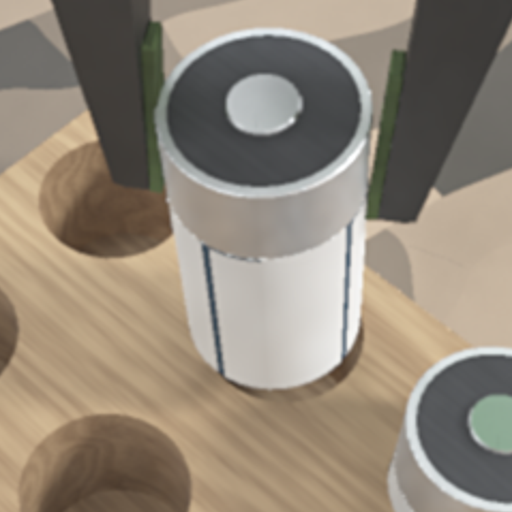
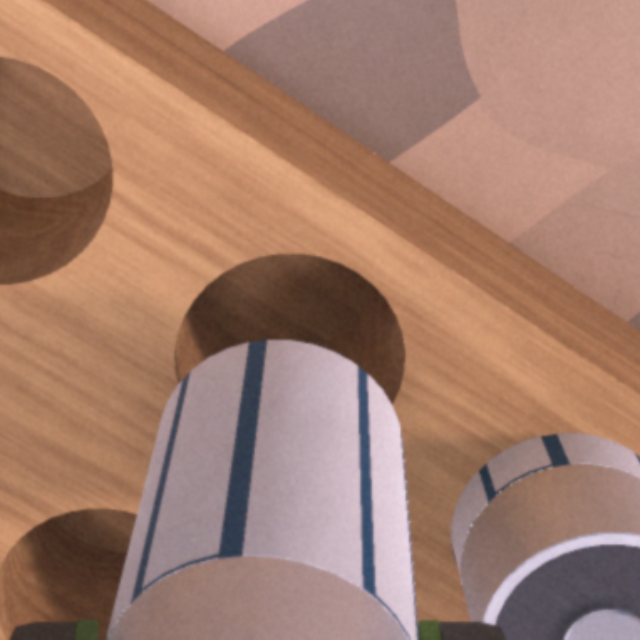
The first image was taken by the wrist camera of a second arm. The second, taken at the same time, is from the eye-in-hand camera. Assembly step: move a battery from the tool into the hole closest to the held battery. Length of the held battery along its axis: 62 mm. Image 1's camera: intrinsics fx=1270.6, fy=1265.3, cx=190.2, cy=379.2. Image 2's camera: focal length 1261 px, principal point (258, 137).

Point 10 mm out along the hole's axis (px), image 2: (291, 394)
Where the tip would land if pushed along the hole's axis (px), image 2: (278, 394)
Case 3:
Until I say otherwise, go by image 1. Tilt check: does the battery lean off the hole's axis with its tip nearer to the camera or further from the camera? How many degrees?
2° further
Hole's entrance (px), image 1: (282, 331)
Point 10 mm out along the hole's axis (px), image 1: (284, 304)
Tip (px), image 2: (280, 447)
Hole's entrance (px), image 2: (289, 360)
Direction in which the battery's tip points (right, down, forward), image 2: [0.06, -0.33, 0.94]
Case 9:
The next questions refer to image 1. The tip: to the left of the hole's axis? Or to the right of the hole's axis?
Left
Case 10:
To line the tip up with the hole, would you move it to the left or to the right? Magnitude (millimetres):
2.0 mm right
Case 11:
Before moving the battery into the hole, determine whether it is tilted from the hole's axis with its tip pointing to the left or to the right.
Right
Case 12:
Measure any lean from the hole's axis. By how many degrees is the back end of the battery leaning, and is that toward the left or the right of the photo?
4°, toward the left.
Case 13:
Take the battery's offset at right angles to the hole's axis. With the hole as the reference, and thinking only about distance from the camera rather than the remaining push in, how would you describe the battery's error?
Closer to the camera than the target
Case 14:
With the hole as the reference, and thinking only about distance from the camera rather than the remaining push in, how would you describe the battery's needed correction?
Further from the camera
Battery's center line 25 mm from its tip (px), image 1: (270, 242)
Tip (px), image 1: (273, 314)
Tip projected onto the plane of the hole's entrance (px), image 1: (270, 352)
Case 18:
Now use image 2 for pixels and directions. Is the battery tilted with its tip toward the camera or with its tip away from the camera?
It's tilted 2° with its tip toward the camera.
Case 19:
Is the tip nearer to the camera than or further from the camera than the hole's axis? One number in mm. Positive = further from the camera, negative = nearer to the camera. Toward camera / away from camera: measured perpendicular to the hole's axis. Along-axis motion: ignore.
5.5
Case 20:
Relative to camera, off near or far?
Far
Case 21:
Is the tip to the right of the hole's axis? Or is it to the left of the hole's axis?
Left
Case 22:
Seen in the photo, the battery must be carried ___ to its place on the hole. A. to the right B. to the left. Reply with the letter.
A
